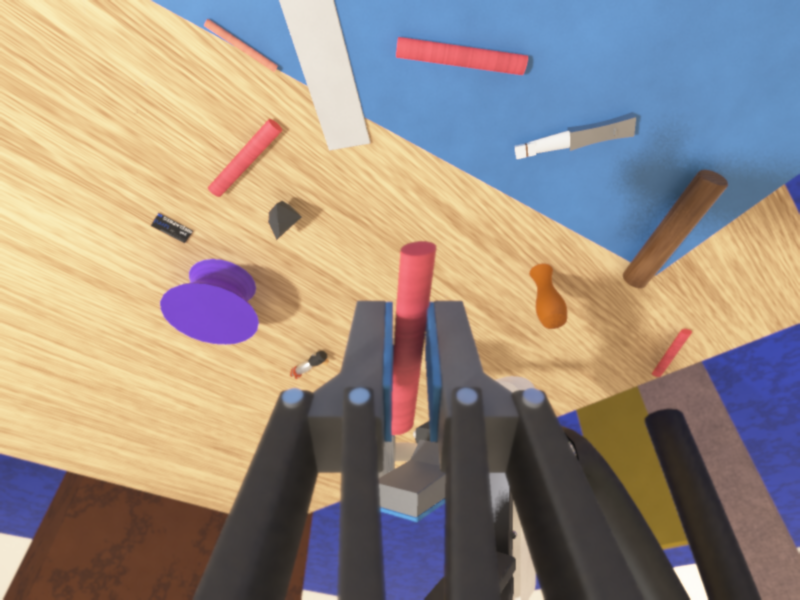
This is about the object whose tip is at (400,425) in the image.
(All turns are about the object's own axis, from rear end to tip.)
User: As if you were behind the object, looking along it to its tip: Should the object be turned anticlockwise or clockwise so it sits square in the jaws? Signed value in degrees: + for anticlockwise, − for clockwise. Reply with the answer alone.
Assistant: -32
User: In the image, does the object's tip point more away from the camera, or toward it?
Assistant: Away
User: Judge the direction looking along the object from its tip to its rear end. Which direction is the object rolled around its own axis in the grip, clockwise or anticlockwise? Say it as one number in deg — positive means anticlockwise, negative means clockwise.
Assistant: -32
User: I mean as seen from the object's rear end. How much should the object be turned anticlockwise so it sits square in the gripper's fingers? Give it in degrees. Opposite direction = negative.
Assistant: -32
